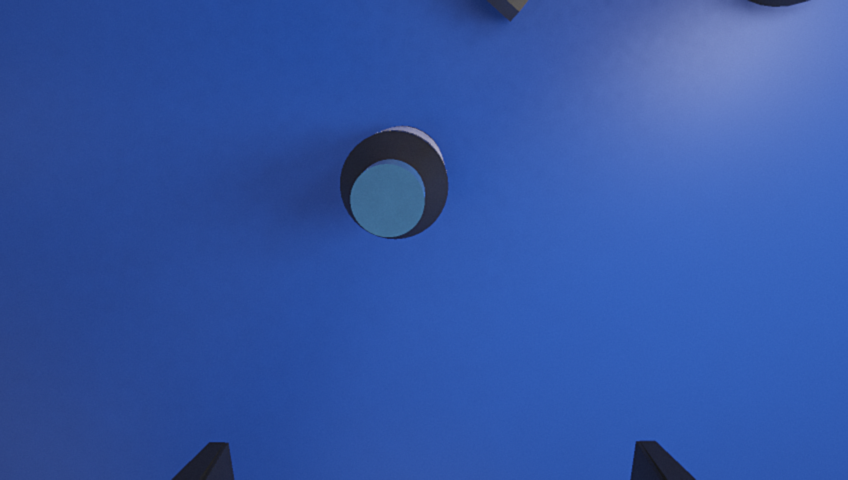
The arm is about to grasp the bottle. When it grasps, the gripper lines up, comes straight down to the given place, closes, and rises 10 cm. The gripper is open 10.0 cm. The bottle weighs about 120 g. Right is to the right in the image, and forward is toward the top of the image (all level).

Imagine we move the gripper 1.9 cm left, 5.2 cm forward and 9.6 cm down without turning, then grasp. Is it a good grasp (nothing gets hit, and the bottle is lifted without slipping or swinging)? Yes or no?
Yes

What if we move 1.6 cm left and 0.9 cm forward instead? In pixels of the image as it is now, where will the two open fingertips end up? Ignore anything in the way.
[162, 434] and [569, 432]

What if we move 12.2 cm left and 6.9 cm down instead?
[3, 331] and [250, 329]

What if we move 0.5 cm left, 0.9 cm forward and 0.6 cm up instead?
[194, 450] and [627, 449]

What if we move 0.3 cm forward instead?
[230, 453] and [633, 452]

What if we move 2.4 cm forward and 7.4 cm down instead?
[304, 271] and [557, 269]

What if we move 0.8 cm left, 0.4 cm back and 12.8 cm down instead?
[319, 285] and [508, 283]
